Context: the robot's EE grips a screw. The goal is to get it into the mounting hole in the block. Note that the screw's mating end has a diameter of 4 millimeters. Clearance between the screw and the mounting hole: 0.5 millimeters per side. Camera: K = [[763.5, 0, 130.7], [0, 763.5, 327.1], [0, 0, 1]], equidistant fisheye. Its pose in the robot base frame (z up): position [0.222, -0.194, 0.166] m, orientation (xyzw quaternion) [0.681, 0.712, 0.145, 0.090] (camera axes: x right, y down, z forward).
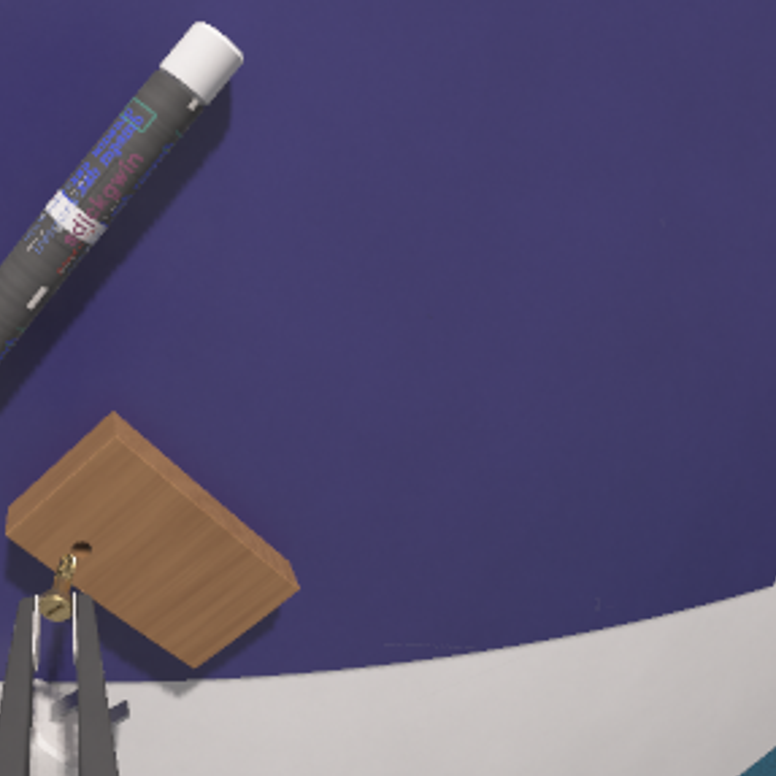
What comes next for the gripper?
Tilt the screw's rear end 9.7 degrees right and 2.3 degrees to the near side, pivoting on its tip. Move the screw 3.2 mm right and 2.4 mm to the far side. Then push it straight in.
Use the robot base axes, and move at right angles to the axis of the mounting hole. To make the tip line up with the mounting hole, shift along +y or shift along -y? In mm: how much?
+y, 3.2 mm
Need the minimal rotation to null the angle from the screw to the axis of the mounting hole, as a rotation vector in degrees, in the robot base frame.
[-10, -3, 0]
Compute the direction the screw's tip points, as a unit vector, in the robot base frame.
[-0.04, 0.17, -0.98]
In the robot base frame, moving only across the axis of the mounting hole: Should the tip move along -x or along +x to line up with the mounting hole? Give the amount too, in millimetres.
+x, 2.3 mm
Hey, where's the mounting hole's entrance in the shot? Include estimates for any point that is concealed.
[81, 549]
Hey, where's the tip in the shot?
[68, 560]
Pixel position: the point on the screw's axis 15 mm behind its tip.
[57, 601]
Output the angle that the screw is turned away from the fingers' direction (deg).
10.2 degrees
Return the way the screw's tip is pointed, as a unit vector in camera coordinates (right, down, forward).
[0.10, -0.36, 0.93]
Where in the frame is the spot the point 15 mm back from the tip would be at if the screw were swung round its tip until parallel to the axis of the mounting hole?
[68, 600]
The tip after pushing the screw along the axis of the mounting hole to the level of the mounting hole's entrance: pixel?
[68, 541]
